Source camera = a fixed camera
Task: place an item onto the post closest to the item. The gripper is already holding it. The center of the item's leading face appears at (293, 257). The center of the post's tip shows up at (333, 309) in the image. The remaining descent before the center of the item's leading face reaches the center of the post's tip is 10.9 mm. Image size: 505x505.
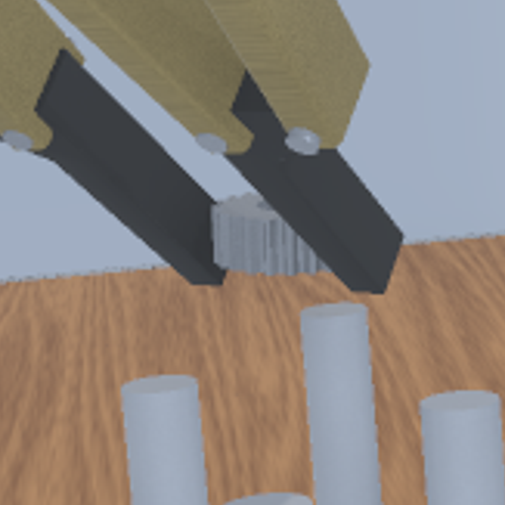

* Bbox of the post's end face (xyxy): [299, 302, 366, 317]
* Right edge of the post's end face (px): (366, 307)
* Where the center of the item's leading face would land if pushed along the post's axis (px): (299, 324)
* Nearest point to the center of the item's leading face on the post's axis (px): (327, 244)
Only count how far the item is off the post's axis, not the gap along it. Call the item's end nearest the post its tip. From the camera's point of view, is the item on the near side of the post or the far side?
The near side.
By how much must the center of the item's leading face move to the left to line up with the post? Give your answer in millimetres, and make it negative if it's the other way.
-6
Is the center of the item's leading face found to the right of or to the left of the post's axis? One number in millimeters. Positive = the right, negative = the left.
-6
